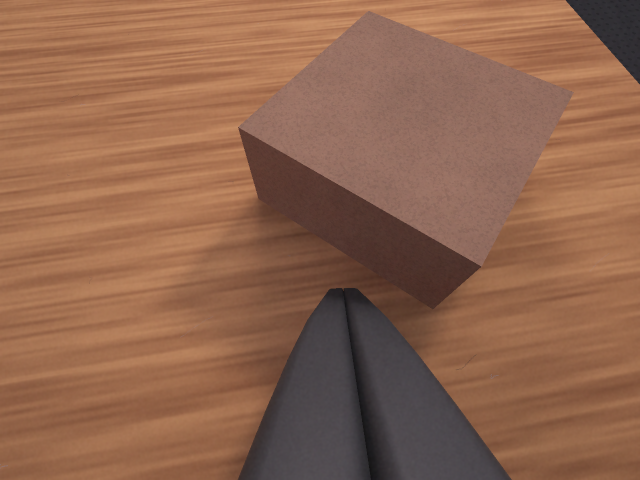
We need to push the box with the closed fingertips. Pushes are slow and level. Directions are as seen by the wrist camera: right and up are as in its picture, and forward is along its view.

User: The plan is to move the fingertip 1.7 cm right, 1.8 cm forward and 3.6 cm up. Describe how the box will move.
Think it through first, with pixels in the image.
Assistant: The push goes from [342, 296] to [381, 201].
In the image, it goes mostly up.
The center of mass is at [398, 151]. Projected to the push's height, it's at [395, 161].
The push's line passes through the center of mass.
Pushing up, through the center of mass, slides it with almost no turn.
Answer: It slides along with almost no turn.
